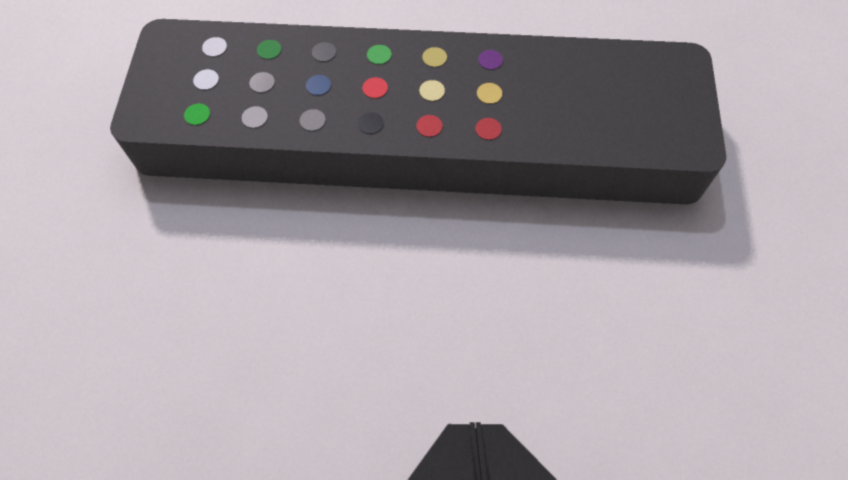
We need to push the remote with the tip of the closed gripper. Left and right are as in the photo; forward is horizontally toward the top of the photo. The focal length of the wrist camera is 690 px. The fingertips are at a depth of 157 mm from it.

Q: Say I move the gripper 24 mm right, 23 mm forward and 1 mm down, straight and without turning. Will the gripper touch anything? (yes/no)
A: no

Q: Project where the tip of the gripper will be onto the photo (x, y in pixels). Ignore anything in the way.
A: (568, 343)
